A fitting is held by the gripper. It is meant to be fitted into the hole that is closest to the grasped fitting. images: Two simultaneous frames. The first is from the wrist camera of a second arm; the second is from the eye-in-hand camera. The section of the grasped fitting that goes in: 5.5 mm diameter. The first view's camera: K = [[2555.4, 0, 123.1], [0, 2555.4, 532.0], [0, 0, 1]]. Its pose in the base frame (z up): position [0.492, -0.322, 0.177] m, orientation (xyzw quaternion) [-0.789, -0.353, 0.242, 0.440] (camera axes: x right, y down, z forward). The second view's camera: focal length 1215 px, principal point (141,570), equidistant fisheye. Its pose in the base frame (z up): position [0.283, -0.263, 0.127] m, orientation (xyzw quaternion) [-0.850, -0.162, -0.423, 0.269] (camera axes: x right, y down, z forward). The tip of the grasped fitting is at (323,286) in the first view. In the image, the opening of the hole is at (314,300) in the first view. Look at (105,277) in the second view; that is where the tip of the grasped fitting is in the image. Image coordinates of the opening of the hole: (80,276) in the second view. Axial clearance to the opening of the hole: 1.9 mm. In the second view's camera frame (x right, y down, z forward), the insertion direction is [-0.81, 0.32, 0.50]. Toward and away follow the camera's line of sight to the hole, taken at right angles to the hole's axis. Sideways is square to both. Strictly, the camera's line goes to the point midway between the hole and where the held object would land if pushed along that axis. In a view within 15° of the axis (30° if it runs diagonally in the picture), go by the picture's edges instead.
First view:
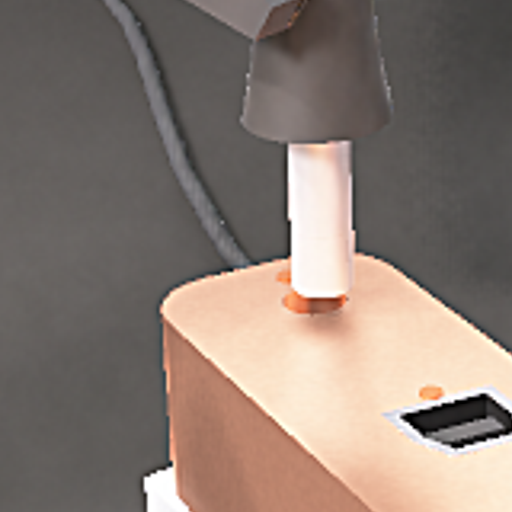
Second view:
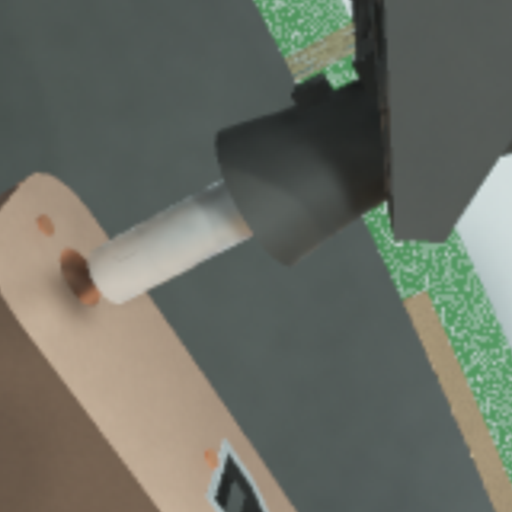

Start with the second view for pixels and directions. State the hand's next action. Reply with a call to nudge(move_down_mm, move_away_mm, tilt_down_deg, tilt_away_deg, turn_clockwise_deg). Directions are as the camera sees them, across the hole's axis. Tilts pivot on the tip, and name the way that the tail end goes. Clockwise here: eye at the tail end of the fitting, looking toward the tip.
nudge(-1.1, -0.7, 0, 0, 0)
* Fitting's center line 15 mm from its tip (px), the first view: (318,129)
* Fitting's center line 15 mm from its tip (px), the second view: (246,203)
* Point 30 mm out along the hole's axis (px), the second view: (372,123)
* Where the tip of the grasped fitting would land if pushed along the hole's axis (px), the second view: (89,286)
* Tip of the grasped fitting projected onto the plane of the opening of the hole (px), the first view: (324,304)
